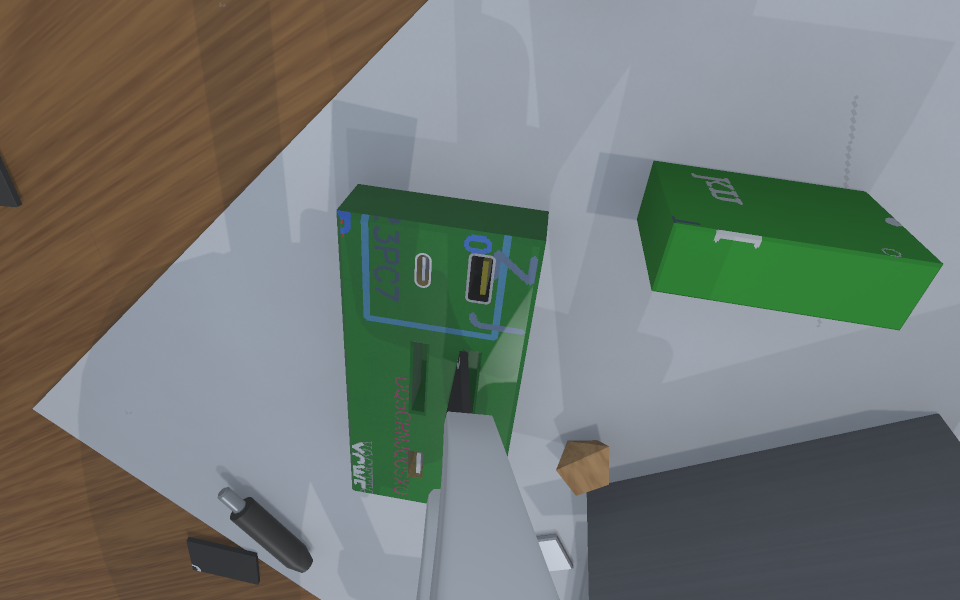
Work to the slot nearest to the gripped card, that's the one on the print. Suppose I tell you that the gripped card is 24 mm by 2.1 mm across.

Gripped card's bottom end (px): (456, 384)
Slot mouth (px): (468, 388)
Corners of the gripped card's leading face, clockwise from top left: (459, 350), (467, 351), (452, 415), (445, 414)
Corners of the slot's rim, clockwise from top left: (465, 351), (479, 354), (471, 421), (458, 419)
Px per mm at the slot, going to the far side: 2.6
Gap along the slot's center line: 1.4 mm
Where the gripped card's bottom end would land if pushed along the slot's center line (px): (457, 380)
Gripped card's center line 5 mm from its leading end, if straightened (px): (452, 396)
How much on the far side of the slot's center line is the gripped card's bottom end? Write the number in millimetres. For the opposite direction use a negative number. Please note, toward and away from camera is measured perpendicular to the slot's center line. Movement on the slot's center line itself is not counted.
-1.8
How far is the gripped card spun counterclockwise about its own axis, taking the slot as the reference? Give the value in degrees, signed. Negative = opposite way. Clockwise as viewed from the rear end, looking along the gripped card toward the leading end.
-6
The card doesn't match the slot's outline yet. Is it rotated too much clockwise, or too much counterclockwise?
It's rotated too much clockwise.
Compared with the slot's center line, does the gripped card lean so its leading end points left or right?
Left
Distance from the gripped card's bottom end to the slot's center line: 3.9 mm
